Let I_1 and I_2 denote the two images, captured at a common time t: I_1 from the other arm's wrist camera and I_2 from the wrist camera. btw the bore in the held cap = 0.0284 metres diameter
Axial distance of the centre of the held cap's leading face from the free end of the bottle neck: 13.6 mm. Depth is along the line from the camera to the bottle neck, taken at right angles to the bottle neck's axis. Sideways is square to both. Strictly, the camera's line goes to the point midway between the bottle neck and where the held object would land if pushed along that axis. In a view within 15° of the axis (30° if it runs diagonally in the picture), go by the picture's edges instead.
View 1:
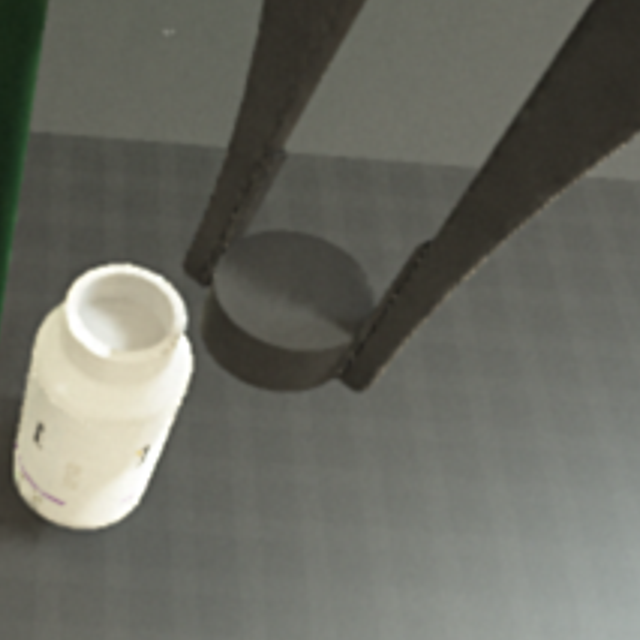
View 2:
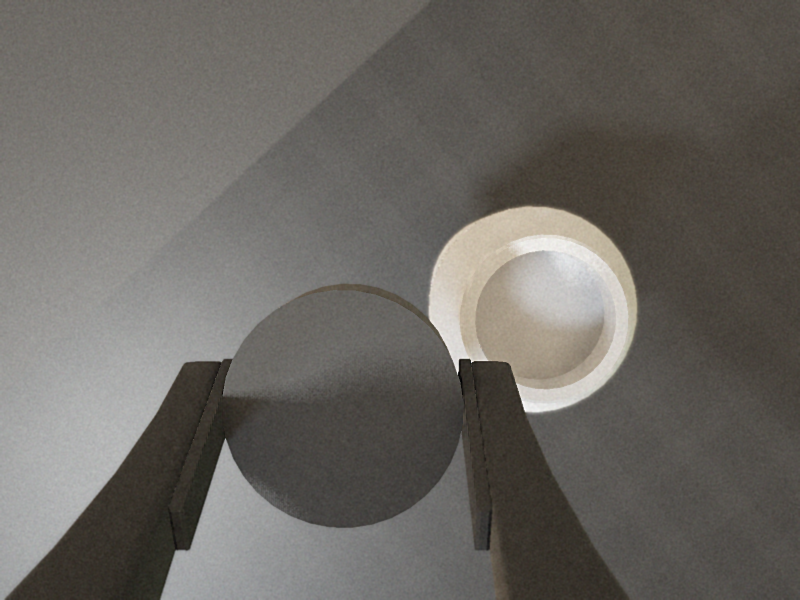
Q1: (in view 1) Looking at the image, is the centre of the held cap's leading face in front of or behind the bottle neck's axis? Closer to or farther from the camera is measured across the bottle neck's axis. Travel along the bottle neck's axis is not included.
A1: in front
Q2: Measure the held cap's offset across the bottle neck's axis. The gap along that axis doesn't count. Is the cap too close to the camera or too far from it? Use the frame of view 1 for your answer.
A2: Too close
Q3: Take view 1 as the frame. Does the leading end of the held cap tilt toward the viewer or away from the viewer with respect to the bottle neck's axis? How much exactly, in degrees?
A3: 1 deg toward
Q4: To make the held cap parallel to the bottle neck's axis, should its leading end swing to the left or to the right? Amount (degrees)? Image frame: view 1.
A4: 2 deg left
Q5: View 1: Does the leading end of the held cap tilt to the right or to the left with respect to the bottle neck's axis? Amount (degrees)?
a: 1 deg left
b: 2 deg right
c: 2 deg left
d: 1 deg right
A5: b
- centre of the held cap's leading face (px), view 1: (274, 332)
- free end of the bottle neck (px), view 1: (125, 311)
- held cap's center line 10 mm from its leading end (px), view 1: (287, 301)
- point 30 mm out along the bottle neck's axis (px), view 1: (152, 219)
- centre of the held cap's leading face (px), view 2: (349, 389)
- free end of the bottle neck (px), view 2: (545, 320)
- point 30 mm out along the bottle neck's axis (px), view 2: (577, 345)
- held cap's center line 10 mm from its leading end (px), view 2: (344, 403)
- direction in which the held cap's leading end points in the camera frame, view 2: [0.00, -0.08, 1.00]
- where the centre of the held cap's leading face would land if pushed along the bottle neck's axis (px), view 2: (358, 373)
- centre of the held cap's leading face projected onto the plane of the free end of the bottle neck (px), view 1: (255, 369)
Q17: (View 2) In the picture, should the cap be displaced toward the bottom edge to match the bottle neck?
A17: No
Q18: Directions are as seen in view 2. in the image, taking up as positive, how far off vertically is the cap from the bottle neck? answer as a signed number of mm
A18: -9.1 mm
